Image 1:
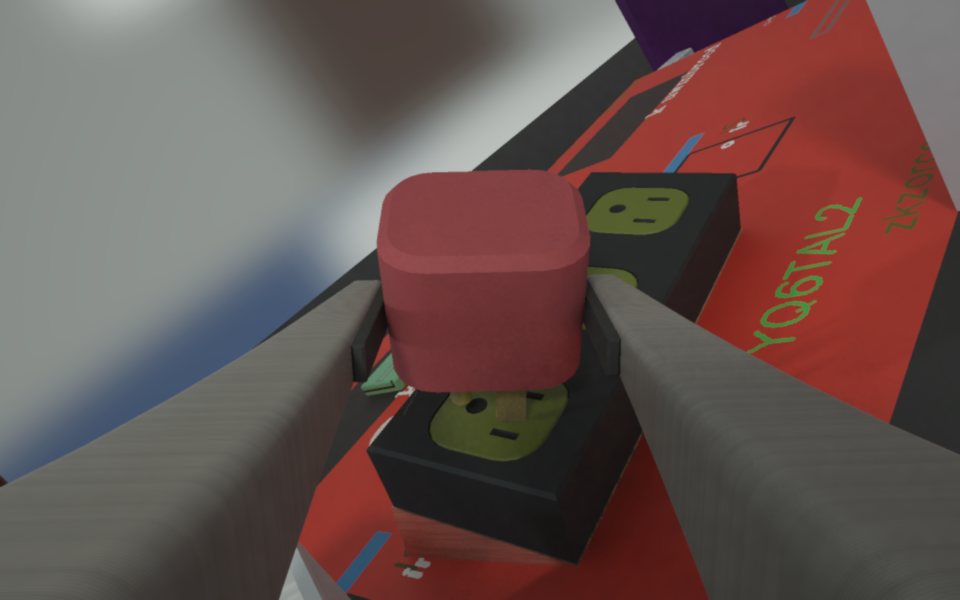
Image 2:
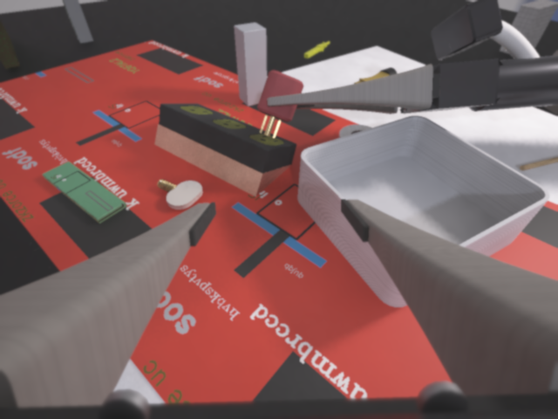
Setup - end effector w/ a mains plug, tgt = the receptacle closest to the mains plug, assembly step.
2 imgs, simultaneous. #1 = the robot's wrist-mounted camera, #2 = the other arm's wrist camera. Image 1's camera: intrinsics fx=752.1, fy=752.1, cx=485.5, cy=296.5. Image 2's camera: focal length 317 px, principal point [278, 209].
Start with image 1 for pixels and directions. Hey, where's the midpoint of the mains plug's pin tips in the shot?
[487, 398]

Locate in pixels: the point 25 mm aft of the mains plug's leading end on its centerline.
[485, 316]

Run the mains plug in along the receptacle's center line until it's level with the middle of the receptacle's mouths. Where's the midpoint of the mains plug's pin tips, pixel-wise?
[491, 409]

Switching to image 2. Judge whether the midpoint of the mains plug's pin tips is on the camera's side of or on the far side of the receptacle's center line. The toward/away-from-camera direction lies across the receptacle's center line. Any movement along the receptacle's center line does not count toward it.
Camera's side

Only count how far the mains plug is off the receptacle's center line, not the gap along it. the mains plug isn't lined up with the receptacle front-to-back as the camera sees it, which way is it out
forward, toward the camera

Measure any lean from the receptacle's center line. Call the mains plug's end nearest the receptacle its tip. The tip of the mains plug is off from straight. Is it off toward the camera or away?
toward

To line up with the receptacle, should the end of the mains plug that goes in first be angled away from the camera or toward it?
away

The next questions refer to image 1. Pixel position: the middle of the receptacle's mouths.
[498, 410]

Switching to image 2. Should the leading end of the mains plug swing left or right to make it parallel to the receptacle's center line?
Right

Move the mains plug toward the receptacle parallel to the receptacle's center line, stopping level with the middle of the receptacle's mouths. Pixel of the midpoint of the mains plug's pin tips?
[266, 139]

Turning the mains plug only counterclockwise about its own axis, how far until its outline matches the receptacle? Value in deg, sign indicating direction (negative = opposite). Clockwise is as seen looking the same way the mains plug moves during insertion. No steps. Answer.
-29.8

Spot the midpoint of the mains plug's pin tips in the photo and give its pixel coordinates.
[266, 135]

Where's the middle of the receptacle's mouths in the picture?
[266, 139]

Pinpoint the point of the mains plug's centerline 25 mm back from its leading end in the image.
[276, 108]

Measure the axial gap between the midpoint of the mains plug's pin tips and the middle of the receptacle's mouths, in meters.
0.0036

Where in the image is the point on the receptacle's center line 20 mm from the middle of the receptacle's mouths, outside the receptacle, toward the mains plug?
[271, 117]

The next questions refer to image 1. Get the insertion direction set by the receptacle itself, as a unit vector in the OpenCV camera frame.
[0.25, 0.80, 0.54]

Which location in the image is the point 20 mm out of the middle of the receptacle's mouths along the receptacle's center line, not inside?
[475, 342]

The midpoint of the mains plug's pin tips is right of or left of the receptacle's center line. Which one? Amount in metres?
0.0014 m left

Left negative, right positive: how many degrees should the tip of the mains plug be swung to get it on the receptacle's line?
11.8°

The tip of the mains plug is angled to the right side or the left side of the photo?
It is angled to the left side.
